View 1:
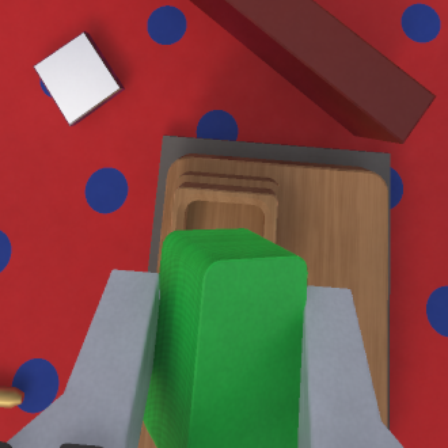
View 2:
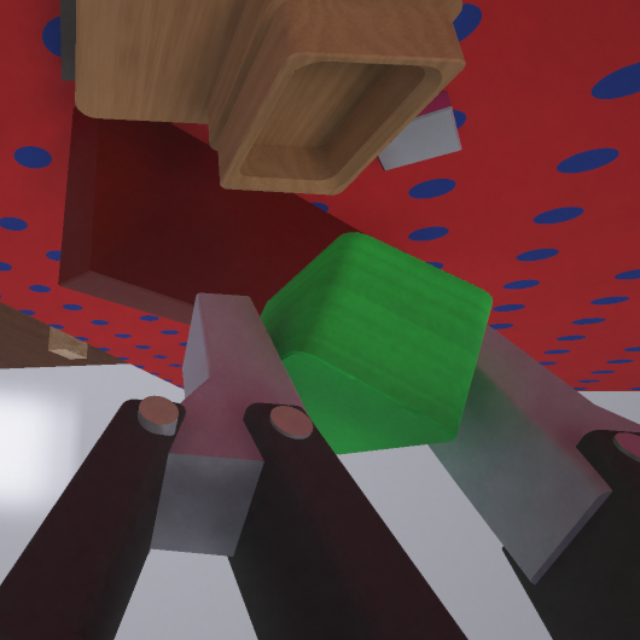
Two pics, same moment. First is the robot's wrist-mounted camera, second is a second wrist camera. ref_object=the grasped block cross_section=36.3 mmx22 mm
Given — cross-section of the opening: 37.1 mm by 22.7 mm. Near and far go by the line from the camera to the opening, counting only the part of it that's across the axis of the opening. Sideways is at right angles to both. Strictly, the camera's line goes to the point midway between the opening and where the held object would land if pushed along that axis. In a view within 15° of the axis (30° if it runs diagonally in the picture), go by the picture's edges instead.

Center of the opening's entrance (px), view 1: (219, 277)
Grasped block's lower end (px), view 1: (202, 322)
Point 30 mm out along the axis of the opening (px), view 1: (214, 315)
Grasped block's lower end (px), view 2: (357, 302)
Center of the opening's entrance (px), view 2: (319, 138)
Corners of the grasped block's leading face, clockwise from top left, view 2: (262, 305), (350, 224), (505, 297), (362, 358)
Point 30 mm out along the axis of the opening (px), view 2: (340, 273)
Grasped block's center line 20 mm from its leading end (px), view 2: (319, 400)
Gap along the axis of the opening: 35 mm
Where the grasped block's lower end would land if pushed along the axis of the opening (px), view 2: (330, 139)
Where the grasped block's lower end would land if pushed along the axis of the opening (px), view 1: (211, 275)

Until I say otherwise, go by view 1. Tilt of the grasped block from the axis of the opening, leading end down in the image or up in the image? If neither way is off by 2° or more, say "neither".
Up

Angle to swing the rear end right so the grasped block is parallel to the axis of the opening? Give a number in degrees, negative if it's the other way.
-27

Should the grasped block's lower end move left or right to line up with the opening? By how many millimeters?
Right, 2 mm

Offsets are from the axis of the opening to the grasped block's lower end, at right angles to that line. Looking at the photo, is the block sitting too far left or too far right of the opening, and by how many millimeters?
Too far left, 2 mm

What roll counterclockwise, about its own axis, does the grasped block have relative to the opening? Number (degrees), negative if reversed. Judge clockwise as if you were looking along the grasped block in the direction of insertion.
0

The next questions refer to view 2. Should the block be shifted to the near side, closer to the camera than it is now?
Yes

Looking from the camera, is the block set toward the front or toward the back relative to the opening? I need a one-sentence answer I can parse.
It is set toward the back.
